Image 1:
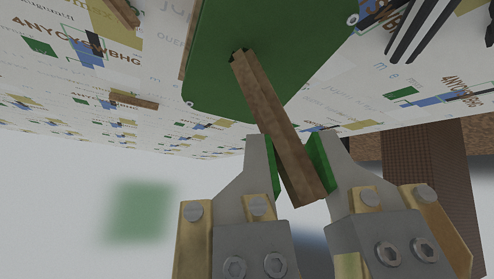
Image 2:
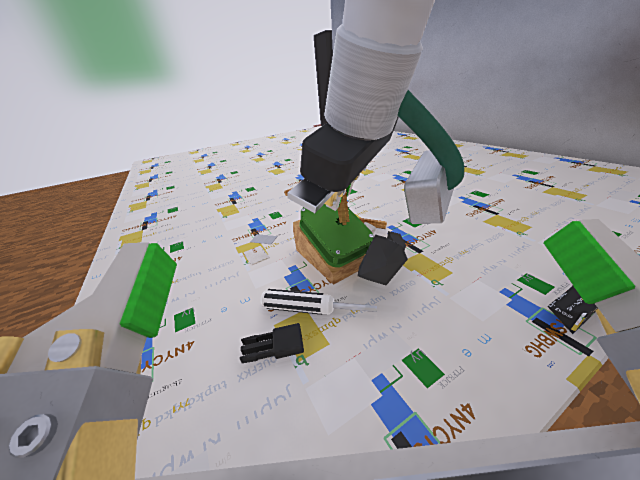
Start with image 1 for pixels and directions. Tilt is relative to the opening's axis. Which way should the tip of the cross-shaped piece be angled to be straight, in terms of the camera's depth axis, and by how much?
Away from the camera, 10°
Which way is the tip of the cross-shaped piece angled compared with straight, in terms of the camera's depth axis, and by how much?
Toward the camera, 10°
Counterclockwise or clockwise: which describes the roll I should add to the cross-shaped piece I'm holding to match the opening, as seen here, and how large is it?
Counterclockwise, 33°.
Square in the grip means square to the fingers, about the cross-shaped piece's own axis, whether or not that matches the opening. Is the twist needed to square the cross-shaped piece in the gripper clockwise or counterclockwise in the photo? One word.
clockwise
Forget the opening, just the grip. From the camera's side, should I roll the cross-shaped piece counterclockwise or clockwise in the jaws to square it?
clockwise
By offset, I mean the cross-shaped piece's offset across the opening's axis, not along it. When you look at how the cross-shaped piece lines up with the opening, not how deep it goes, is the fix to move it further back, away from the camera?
Yes
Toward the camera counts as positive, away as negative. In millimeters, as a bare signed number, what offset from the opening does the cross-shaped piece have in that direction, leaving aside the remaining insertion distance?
3.2
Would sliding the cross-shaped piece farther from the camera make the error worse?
No
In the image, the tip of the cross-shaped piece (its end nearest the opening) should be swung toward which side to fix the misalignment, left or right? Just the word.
right
